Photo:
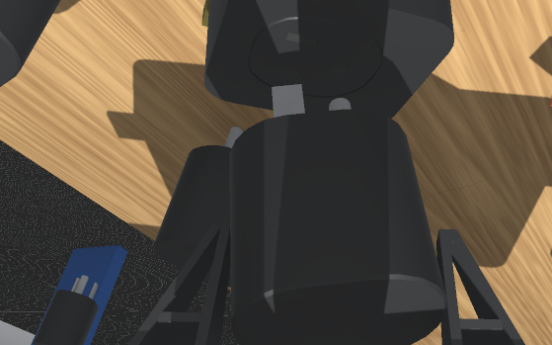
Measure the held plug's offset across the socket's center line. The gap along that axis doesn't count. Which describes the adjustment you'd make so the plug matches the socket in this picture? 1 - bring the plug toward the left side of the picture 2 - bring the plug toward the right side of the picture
2
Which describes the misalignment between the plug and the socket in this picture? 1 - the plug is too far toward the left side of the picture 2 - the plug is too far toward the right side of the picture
1
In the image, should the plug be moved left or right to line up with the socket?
Right
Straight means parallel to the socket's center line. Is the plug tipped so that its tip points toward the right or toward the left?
Its tip points toward the left.
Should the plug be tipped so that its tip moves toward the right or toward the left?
Its tip should move toward the right.
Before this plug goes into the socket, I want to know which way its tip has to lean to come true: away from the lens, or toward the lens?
Toward the lens
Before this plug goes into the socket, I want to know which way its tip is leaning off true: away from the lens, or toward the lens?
Away from the lens
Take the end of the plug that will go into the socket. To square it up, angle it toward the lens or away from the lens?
Toward the lens
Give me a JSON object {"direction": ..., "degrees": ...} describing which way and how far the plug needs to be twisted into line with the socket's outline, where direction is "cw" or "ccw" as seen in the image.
{"direction": "cw", "degrees": 22}
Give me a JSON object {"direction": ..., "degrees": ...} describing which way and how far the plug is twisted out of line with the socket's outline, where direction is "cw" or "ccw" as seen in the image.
{"direction": "ccw", "degrees": 22}
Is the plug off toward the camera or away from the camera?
toward the camera
